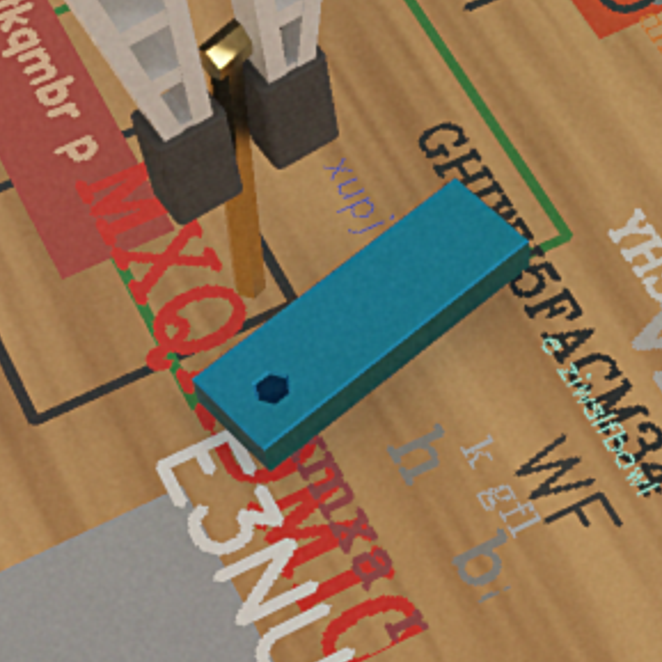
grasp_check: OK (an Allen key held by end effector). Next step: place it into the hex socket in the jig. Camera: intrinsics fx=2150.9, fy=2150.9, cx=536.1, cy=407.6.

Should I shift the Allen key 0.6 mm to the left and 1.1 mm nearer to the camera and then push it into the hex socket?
No. Tilt the Allen key's back end 4 degrees to the left and 3 degrees further from the camera, pivoting on its bottom. Turn it 6 degrees clockwise, as seen from its back end. Then make that move, and guide it straight in.
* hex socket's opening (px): [271, 387]
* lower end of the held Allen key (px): [250, 286]
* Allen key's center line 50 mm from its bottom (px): [227, 94]
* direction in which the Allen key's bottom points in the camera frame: [-0.06, 0.47, 0.88]
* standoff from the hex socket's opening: 28.5 mm
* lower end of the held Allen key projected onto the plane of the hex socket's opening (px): [274, 380]
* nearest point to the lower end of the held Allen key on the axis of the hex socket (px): [247, 293]
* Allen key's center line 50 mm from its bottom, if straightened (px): [198, 82]
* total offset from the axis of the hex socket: 1.3 mm
